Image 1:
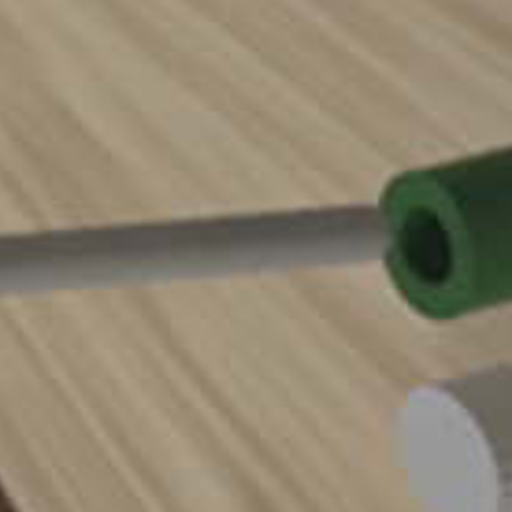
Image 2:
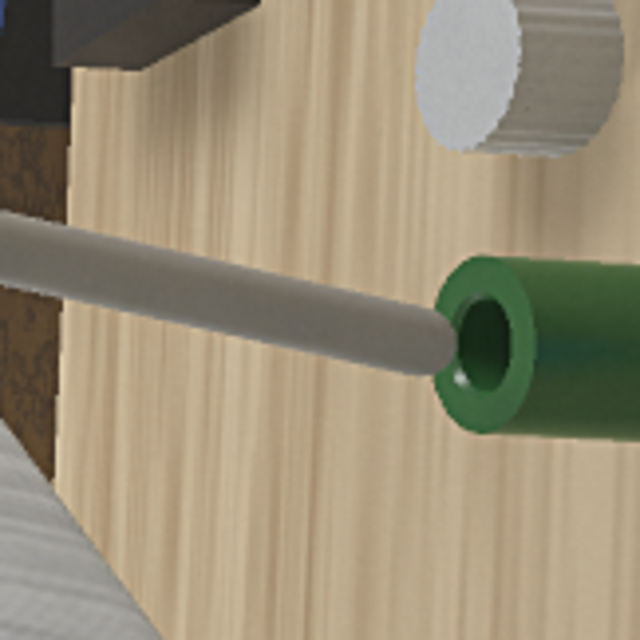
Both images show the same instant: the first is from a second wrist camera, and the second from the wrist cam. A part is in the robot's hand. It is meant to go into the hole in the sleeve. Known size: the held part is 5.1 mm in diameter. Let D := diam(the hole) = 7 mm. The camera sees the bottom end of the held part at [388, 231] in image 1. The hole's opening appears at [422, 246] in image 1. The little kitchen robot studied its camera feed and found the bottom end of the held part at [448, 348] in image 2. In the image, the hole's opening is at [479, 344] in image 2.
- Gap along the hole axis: 4.0 mm
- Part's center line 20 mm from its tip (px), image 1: [156, 251]
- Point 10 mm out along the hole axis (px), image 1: [318, 274]
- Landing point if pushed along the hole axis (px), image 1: [431, 220]
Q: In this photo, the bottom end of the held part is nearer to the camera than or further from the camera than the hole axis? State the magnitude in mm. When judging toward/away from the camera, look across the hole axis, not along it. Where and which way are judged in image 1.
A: 2.2 mm nearer
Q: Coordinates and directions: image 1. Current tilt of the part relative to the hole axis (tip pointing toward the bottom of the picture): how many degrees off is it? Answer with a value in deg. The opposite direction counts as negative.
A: 9
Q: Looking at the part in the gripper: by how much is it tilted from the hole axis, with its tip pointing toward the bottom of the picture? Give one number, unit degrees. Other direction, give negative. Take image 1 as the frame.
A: 9
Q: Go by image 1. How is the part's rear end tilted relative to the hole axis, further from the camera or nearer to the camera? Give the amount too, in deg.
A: 4° further
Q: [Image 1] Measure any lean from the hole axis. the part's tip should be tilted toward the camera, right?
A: no
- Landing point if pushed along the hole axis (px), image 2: [503, 351]
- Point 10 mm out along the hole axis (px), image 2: [346, 337]
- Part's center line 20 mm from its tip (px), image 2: [191, 290]
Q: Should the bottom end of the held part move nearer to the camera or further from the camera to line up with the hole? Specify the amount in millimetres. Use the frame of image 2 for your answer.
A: 2.9 mm further
